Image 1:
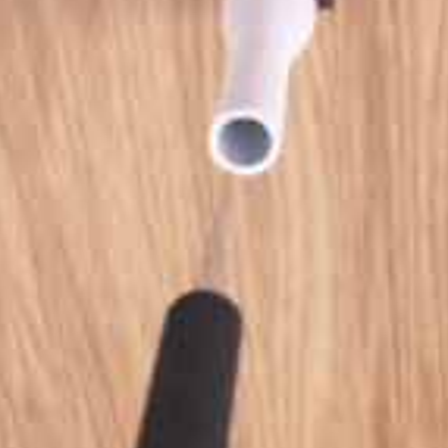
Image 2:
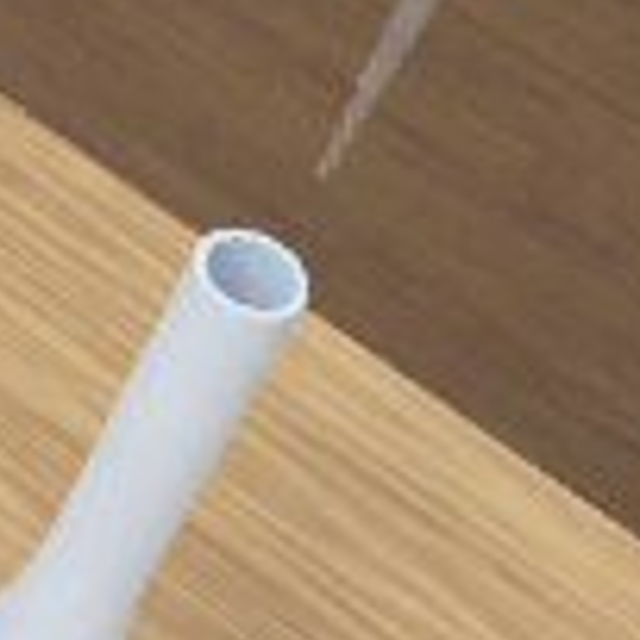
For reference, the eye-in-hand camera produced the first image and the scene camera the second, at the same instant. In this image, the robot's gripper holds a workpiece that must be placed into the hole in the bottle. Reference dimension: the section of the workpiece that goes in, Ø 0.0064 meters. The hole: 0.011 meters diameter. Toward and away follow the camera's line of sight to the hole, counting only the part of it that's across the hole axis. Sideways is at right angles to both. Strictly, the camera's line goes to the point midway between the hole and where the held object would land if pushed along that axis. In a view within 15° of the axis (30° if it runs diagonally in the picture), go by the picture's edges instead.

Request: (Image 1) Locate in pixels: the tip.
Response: (232, 170)
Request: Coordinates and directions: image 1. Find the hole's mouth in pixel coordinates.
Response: (244, 142)
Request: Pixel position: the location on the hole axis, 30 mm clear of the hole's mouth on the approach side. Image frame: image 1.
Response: (233, 205)
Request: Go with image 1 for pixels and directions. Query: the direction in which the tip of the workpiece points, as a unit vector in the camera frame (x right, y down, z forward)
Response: [0.00, -0.63, 0.77]
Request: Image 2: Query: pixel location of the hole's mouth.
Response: (251, 273)
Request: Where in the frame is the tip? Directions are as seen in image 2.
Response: (322, 174)
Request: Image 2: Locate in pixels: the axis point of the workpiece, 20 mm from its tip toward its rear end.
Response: (392, 46)
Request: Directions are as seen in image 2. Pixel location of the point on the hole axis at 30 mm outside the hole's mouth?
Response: (349, 91)
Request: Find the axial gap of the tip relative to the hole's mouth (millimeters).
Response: 17.7 mm
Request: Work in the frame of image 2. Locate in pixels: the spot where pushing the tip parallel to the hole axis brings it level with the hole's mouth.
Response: (265, 278)
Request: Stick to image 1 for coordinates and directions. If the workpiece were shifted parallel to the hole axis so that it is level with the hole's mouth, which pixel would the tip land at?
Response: (239, 135)
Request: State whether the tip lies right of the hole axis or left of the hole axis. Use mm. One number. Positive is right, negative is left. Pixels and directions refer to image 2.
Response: 1.7
